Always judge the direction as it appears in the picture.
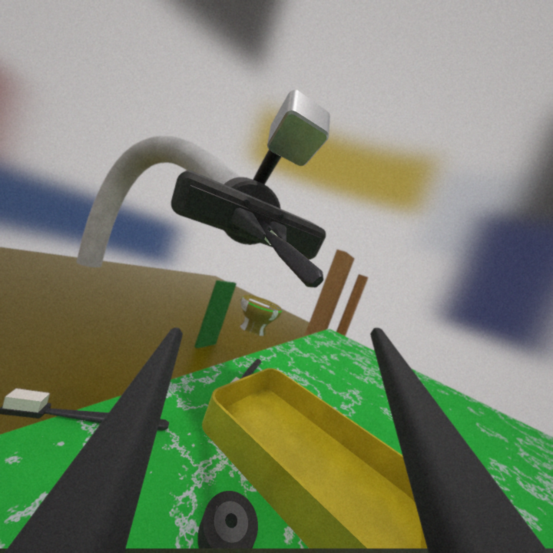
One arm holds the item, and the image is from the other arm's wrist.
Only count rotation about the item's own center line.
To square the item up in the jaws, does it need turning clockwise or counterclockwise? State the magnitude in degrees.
24° counterclockwise
